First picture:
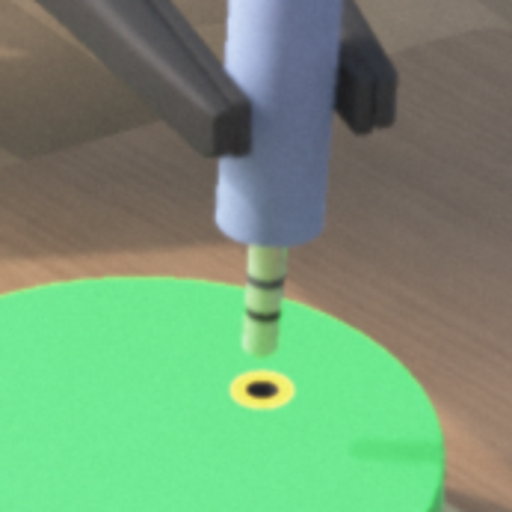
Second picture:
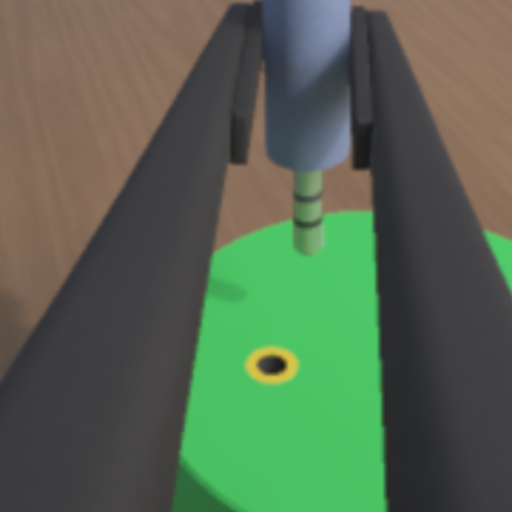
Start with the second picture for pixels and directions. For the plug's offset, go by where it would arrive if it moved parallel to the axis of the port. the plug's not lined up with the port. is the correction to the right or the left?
to the left
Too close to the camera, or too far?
Too far.
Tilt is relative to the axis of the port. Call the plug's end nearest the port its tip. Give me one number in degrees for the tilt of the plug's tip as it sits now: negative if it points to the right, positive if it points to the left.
-3°
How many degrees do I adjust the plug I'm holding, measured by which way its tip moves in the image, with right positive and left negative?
-3°
